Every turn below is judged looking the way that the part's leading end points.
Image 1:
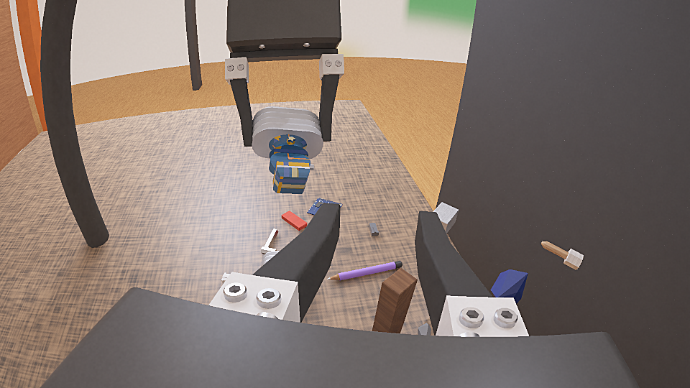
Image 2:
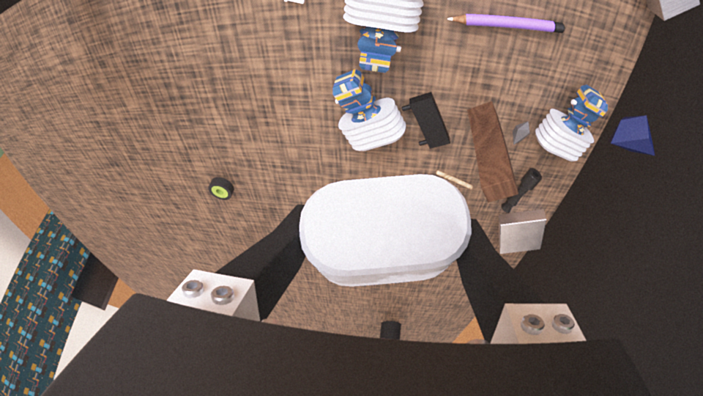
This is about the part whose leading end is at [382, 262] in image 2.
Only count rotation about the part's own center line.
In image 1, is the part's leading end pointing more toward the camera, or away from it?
toward

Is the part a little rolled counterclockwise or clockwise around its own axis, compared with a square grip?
counterclockwise
